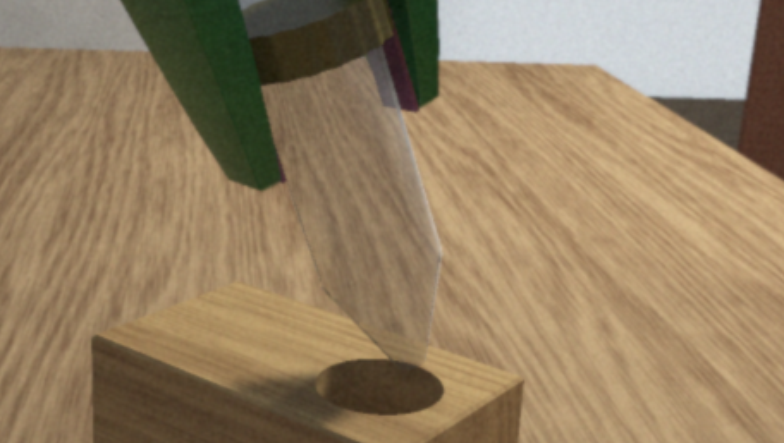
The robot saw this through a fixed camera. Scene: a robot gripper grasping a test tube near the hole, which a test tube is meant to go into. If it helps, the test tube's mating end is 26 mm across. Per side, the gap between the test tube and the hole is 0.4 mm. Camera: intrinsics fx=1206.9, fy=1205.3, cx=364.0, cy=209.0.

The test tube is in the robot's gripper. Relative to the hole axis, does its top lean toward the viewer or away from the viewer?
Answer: Toward
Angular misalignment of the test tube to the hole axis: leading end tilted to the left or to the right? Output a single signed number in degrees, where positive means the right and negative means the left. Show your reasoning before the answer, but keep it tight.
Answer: Leading end at (411, 361)
50 mm back along its center line: (344, 151)
If it were straight, that would be at (427, 134)
The difference has a component of 80.8 px to the left
At about 5.01 px/mm, that's 80.8 / 5.01 = 16.1 mm
Its top leans asin(16.1 / 50) = 19° that way, so its leading end points to the right
Answer: +19
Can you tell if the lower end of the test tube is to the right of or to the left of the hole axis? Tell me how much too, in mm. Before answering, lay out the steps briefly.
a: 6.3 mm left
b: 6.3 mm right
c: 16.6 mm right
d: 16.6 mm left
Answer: Leading end at (411, 361), hole at (379, 385)
Gap along the axis ≈ 1.3 mm
Pushed straight in, it lands at (411, 366)
Its miss has a component of 30.2 px to the right
Scale that way ≈ 4.76 px/mm
Offset = 30.2 / 4.76 = 6.3 mm
Answer: b
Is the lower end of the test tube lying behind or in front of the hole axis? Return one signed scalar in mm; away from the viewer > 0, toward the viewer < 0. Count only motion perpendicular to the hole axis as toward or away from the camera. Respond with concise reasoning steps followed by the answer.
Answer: Leading end at (411, 361), hole at (379, 385)
Gap along the axis ≈ 1.3 mm
Pushed straight in, it lands at (411, 366)
Its miss has a component of 20.9 px away from the viewer
Scale that way ≈ 2.03 px/mm
Offset = 20.9 / 2.03 = 10.3 mm
Answer: +10.3
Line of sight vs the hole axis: 64°
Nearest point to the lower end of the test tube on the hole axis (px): (379, 379)
